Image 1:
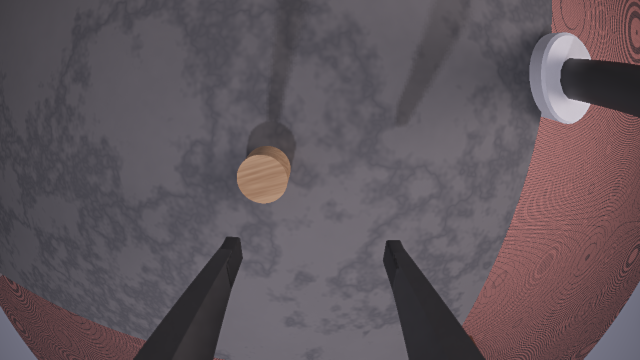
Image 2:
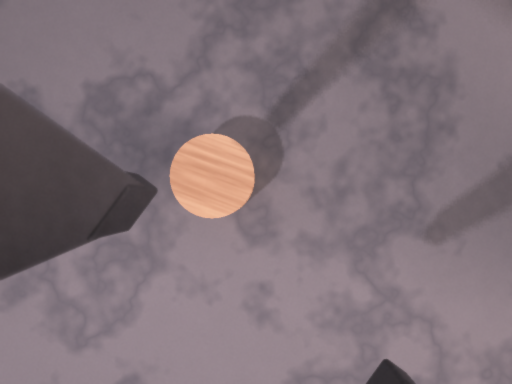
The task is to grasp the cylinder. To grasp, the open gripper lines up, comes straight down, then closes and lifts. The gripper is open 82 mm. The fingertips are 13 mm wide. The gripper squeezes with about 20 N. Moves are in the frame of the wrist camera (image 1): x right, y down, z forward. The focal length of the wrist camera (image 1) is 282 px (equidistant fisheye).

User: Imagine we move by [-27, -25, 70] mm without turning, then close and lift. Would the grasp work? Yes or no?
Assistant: No

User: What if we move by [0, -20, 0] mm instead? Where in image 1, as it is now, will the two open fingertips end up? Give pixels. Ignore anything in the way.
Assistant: [240, 213] and [385, 216]

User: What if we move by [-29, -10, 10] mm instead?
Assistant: [202, 226] and [333, 231]

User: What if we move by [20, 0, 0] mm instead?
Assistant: [275, 249] and [415, 249]

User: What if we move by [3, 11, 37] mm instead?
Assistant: [261, 250] and [376, 252]

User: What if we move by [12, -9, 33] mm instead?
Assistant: [271, 224] and [390, 225]

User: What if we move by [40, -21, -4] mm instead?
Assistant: [310, 214] and [451, 214]

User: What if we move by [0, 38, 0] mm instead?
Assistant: [245, 308] and [380, 310]

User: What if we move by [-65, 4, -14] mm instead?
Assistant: [136, 252] and [266, 265]
